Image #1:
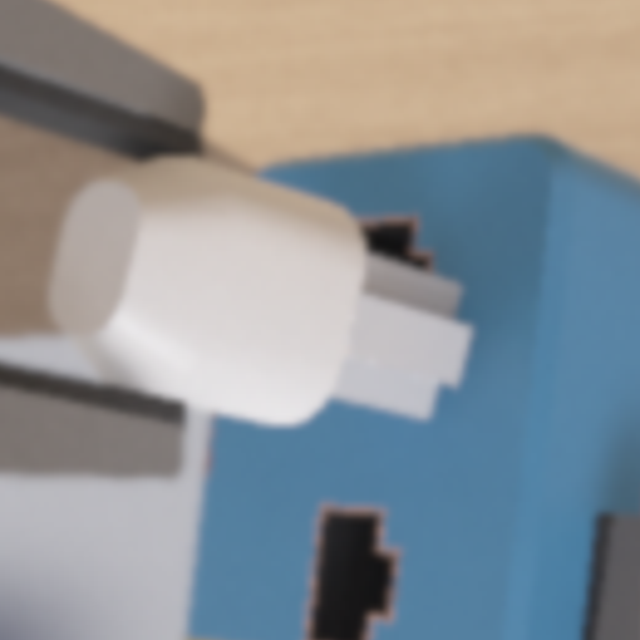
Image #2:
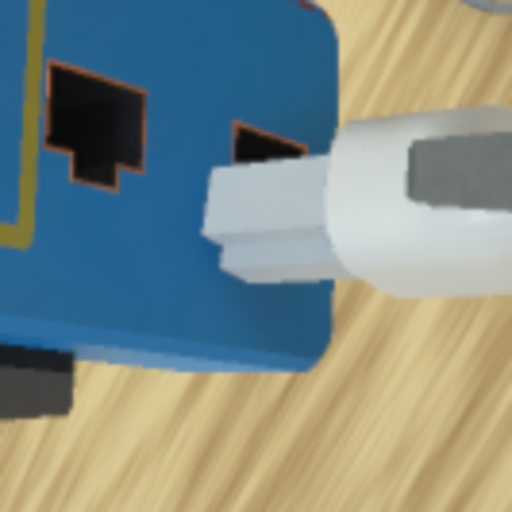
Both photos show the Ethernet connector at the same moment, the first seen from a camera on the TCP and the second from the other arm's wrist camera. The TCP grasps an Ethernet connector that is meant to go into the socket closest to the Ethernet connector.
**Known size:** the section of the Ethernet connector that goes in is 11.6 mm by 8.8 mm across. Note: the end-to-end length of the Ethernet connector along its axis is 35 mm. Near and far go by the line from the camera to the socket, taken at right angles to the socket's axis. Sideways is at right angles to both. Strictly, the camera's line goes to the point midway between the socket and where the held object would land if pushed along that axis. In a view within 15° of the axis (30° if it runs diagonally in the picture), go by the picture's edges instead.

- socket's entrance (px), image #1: [377, 288]
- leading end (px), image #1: [418, 347]
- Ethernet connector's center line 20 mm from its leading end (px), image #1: [248, 299]
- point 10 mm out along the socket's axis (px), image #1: [297, 264]
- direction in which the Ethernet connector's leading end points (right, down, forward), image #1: [0.72, 0.03, 0.70]
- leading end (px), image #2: [241, 221]
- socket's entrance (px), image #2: [270, 171]
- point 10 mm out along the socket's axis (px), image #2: [355, 162]
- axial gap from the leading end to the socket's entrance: 0.5 mm
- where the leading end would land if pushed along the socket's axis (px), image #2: [236, 222]
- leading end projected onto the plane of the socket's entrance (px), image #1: [422, 348]

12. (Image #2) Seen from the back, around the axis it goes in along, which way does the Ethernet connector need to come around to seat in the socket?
Counterclockwise

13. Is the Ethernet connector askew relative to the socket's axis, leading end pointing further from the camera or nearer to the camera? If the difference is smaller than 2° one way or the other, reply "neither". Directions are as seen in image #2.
neither

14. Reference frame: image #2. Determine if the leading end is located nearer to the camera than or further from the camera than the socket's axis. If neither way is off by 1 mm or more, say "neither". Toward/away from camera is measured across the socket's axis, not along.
nearer
